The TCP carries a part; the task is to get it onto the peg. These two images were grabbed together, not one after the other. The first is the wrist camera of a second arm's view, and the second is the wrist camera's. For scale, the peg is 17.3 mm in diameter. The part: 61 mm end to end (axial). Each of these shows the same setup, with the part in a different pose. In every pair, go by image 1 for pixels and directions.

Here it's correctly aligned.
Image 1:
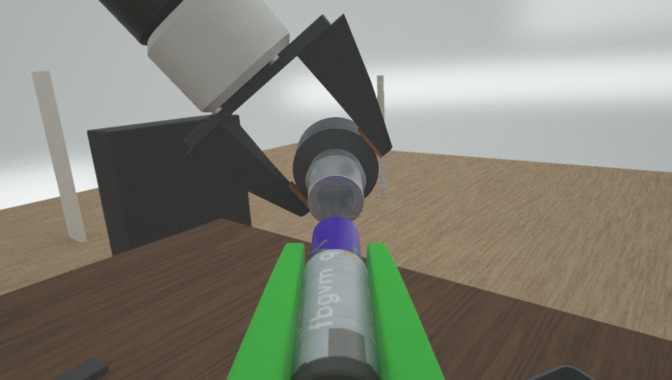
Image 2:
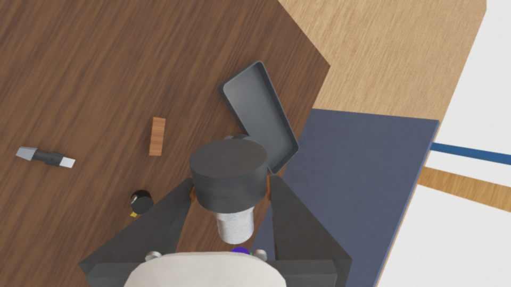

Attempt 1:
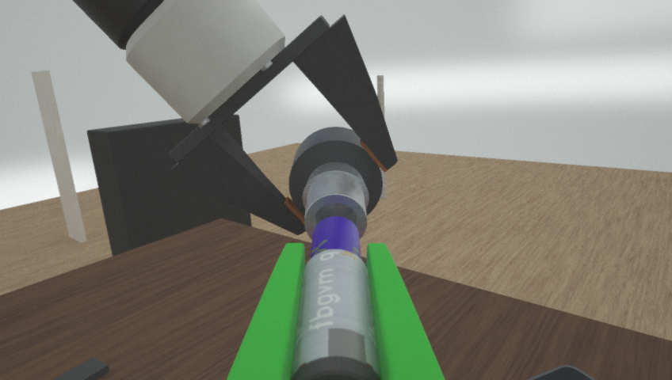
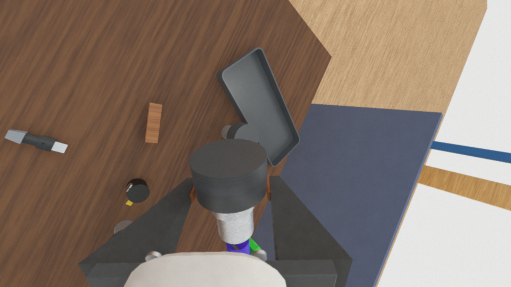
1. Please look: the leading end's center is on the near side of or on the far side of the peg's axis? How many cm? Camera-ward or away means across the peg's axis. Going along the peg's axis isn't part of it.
0.00 cm
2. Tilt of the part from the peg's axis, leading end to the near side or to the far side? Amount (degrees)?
0°
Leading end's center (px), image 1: (335, 222)
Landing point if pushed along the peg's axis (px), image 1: (335, 237)
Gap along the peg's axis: 1.13 cm

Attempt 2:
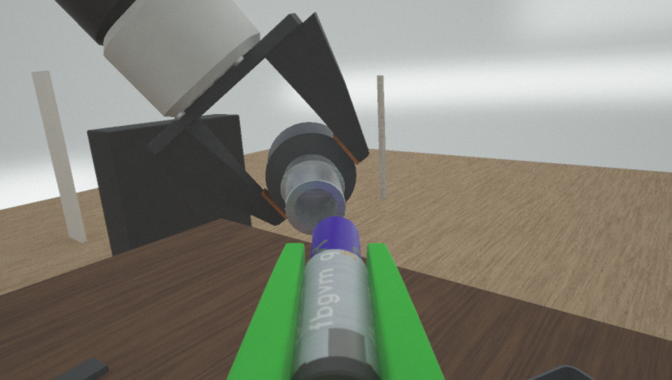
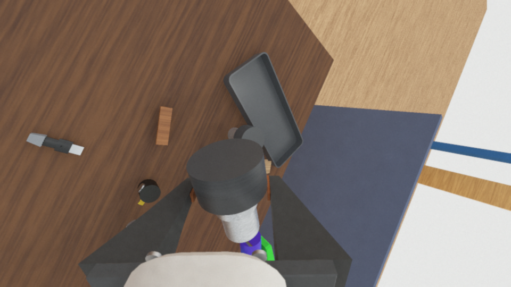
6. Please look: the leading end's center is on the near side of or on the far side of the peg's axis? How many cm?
0.21 cm to the near side
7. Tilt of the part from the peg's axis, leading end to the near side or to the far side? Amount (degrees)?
2° to the near side
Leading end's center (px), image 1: (315, 208)
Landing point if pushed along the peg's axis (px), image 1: (313, 231)
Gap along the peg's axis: 1.90 cm

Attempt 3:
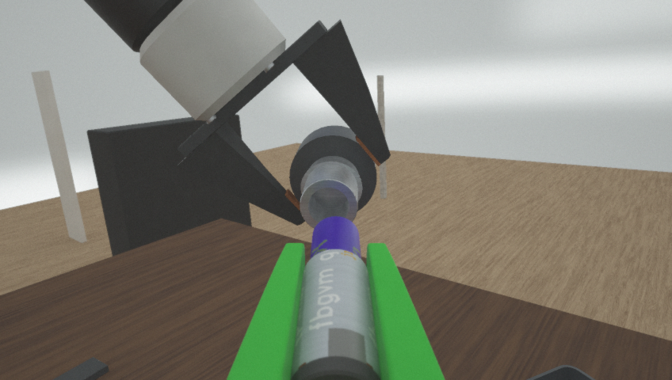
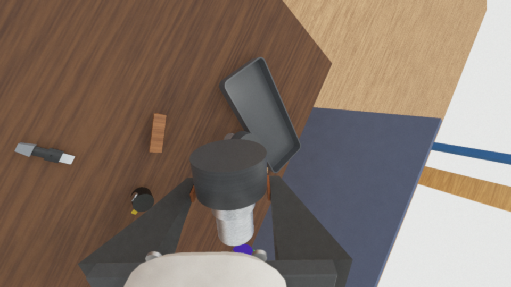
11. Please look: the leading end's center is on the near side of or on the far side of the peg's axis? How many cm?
0.04 cm to the far side
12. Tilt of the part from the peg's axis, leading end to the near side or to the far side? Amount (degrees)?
3° to the near side
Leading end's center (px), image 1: (328, 206)
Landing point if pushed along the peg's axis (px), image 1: (327, 238)
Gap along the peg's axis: 2.65 cm

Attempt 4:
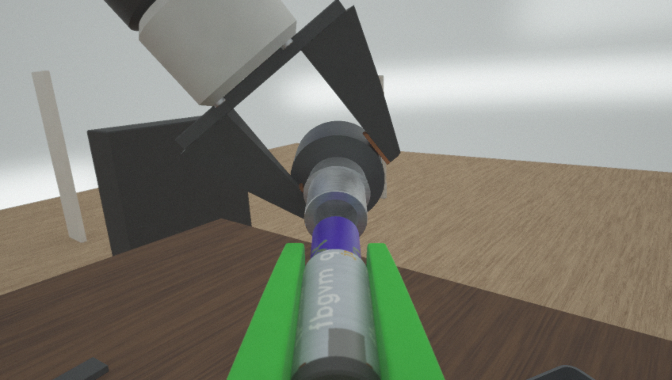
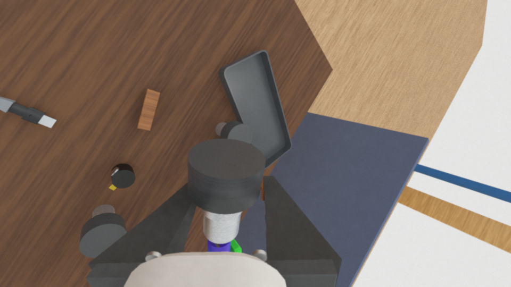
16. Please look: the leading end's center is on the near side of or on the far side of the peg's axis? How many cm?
0.17 cm to the near side
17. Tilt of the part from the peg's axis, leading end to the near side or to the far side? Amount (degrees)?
2° to the far side
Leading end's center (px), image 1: (335, 219)
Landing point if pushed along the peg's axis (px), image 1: (335, 232)
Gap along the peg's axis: 1.07 cm

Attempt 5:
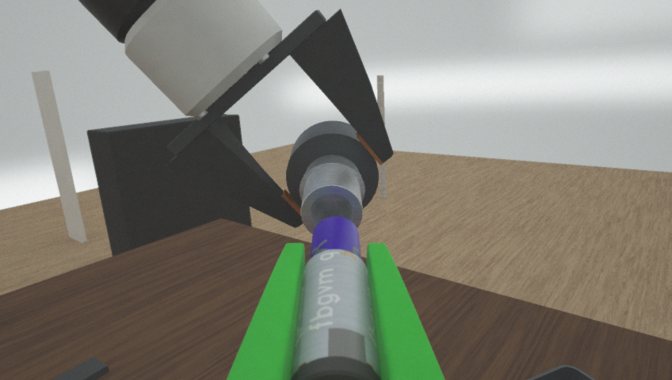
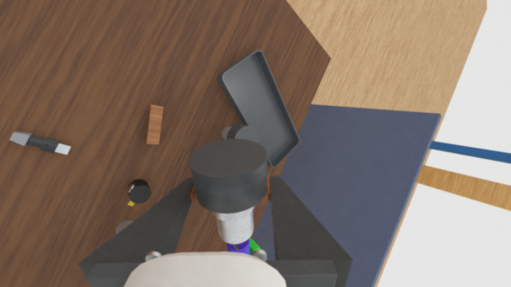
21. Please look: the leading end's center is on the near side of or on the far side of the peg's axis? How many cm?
0.22 cm to the near side
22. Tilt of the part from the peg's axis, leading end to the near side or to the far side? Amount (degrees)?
0°
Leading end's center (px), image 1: (331, 213)
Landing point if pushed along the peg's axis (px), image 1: (331, 231)
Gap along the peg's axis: 1.48 cm
